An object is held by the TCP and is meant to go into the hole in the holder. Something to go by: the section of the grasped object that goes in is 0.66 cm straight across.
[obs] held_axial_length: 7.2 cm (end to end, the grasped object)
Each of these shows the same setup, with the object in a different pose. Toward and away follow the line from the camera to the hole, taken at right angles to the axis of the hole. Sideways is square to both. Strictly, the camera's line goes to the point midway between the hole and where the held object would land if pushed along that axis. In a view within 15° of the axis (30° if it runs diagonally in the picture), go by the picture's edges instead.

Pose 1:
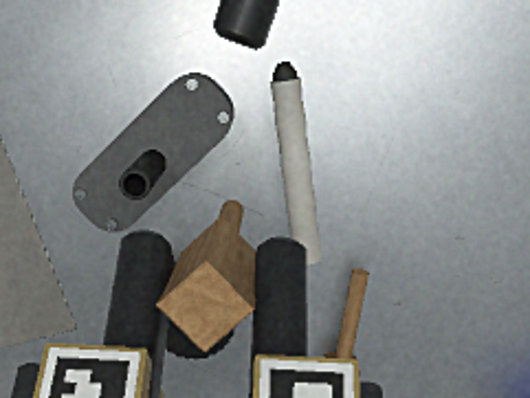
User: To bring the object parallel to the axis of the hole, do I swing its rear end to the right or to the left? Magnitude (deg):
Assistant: 2° right
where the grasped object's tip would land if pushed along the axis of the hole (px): (234, 198)
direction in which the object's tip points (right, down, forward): [0.06, -0.24, 0.97]

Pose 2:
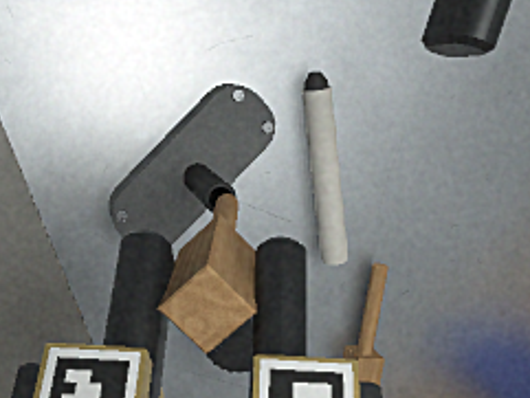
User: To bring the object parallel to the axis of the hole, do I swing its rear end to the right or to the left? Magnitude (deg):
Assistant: 18° right
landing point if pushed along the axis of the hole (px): (220, 197)
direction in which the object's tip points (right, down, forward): [0.04, -0.27, 0.96]

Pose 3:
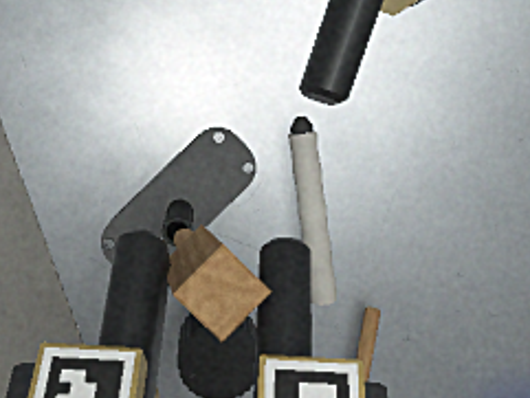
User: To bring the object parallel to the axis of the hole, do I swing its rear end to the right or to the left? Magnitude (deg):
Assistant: 7° left
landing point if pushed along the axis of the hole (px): (186, 222)
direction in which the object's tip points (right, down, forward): [-0.18, -0.08, 0.98]

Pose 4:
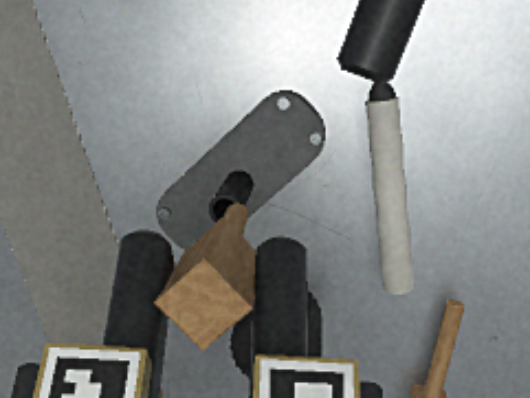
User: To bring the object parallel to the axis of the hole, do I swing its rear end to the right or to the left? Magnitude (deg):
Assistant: 1° left
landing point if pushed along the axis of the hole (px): (239, 210)
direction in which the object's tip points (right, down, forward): [0.09, -0.22, 0.97]
